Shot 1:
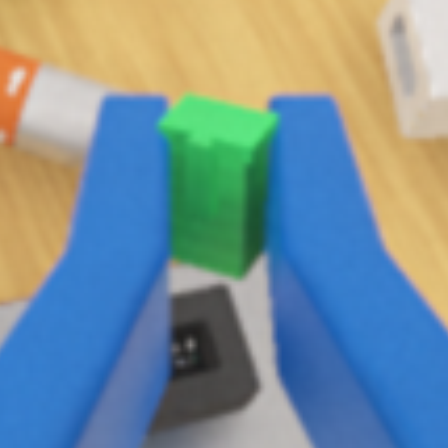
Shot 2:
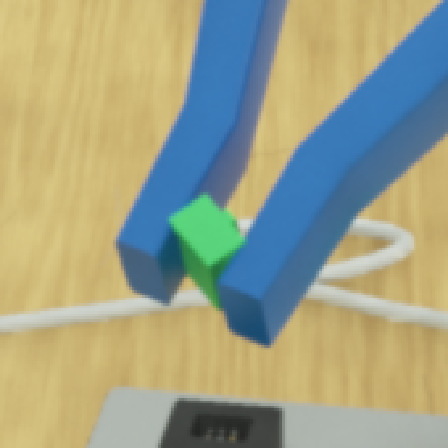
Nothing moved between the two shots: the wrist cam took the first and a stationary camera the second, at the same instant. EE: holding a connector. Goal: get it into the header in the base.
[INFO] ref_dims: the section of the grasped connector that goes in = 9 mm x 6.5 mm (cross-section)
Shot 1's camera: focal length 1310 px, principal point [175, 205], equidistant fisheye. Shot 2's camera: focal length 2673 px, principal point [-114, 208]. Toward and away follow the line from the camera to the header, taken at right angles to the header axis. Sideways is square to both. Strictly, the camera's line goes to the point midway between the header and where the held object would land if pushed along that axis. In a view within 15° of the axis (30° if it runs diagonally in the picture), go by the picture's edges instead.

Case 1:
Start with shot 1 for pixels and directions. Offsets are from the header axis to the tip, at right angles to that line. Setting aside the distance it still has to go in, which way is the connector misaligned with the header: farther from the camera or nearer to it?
Farther
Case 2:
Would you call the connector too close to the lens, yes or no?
No
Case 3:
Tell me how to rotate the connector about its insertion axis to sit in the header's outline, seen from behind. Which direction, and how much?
Counterclockwise, 46 degrees
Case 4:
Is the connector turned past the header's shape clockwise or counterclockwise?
clockwise
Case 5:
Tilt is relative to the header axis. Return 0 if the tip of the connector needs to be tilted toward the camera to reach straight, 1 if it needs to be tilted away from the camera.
1
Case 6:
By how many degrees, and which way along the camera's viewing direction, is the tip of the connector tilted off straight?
24° toward the camera
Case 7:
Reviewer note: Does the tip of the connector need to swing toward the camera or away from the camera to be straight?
The tip needs to swing 24° away from the camera.
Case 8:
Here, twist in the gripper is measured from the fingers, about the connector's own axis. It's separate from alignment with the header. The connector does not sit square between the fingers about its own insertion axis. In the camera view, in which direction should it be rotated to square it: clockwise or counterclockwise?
Counterclockwise
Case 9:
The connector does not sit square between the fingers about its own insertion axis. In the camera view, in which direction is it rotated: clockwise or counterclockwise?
Clockwise
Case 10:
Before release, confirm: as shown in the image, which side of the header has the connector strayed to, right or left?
Left
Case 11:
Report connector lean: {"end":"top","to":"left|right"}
{"end":"top","to":"left"}
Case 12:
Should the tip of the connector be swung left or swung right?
It should be swung left.
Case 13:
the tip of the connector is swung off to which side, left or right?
right
